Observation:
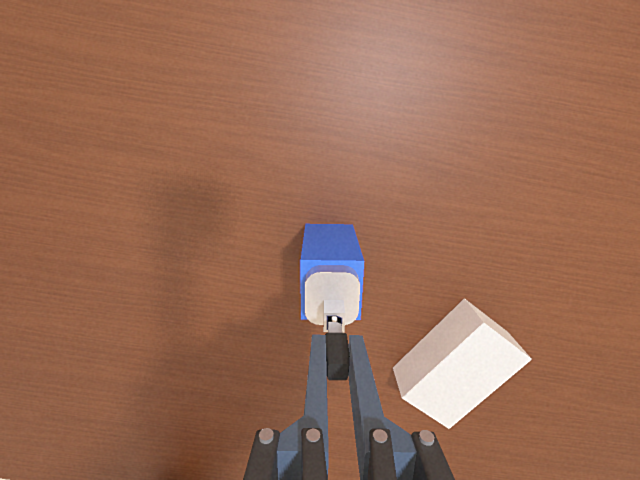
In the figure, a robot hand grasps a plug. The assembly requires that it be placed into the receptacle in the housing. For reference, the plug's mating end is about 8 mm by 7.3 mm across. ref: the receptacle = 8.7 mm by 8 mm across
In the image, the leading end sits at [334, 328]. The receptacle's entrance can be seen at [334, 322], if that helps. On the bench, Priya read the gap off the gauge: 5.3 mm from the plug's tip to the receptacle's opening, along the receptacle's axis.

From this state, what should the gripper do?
It's lined up and straight, so push it straight in.
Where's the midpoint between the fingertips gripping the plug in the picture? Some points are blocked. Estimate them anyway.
[336, 352]
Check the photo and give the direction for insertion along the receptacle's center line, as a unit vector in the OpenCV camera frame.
[0.00, -0.33, 0.94]
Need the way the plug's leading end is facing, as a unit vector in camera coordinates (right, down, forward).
[0.00, -0.33, 0.94]
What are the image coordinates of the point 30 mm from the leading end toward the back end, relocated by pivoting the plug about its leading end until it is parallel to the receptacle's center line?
[337, 364]
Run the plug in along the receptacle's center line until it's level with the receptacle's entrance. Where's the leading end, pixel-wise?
[334, 322]
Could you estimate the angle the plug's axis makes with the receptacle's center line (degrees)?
0°
